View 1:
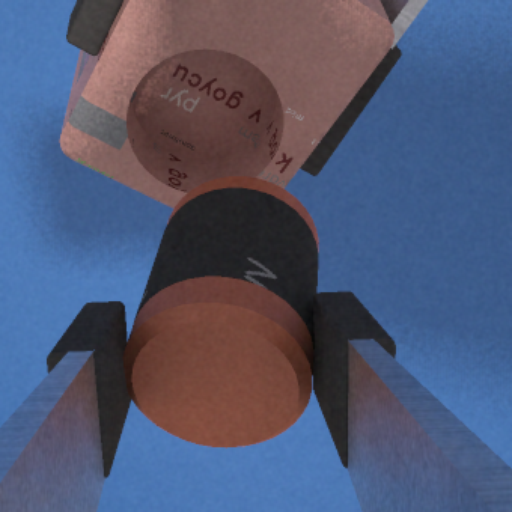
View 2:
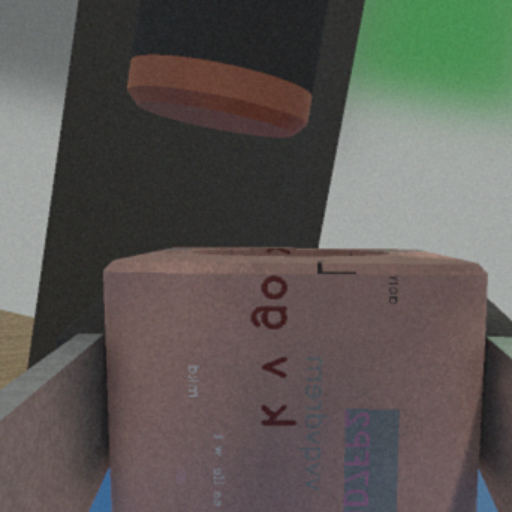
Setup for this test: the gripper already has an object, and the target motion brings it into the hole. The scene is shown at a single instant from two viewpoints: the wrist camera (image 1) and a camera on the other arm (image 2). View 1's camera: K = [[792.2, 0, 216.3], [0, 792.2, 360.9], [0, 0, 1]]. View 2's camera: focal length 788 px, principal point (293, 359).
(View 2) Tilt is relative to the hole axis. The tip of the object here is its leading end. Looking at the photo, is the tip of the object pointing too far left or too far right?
It's pointing too far left.
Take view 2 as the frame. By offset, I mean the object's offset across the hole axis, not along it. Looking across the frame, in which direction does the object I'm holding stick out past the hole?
To the left.
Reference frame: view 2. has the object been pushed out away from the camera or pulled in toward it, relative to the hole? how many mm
pushed out away from the camera, 8.5 mm
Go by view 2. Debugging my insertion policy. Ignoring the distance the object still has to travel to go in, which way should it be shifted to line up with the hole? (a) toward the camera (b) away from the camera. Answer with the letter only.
a
